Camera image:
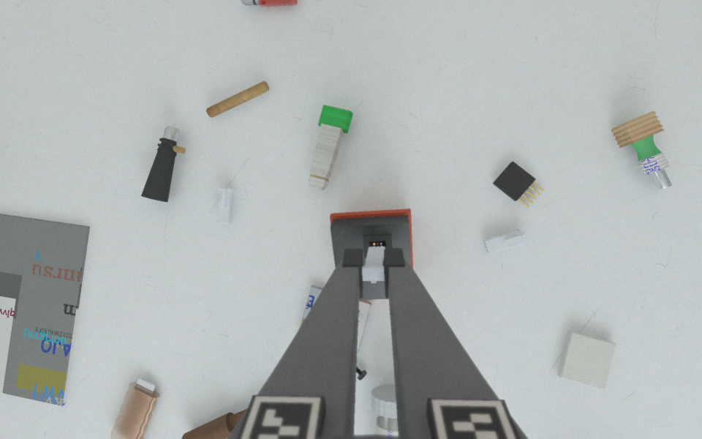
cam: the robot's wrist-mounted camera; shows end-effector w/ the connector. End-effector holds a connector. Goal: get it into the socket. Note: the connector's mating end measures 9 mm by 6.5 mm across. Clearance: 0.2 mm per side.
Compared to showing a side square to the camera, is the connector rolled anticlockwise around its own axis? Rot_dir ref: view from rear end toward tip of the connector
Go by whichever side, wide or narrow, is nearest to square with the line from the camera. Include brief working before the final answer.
Across its tip, its midline runs from (369, 252) to (385, 251)
Square to the camera, that would run from (369, 250) to (385, 253)
So it's rolled about 13° anticlockwise
Final answer: Yes

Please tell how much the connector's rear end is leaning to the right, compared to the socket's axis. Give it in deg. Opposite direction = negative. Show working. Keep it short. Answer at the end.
Tip at (377, 252)
20 mm back along its center line: (374, 269)
If it were straight, that would be at (376, 270)
The difference has a component of 2.5 px to the left
At about 2.05 px/mm, that's 2.5 / 2.05 = 1.2 mm
Its rear end leans asin(1.2 / 20) = 3° that way, so its tip points to the right
Final answer: -3

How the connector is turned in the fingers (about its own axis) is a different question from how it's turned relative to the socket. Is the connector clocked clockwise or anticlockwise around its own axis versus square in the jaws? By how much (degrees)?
Anticlockwise, 3 deg

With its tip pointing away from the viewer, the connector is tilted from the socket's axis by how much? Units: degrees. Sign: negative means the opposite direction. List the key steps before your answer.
If it were straight, the connector would be seen about 27° from end-on
It's seen about 26° from end-on
Its rear end leans 27 - 26 = 1° toward the viewer, so its tip points away from the viewer
Final answer: 1
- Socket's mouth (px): (377, 246)
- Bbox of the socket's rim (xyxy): [368, 240, 386, 252]
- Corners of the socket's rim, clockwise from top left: (368, 241), (385, 240), (386, 251), (369, 252)
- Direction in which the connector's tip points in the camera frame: [0.16, -0.35, 0.92]
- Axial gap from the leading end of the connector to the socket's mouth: 7.0 mm
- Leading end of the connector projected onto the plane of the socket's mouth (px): (377, 246)
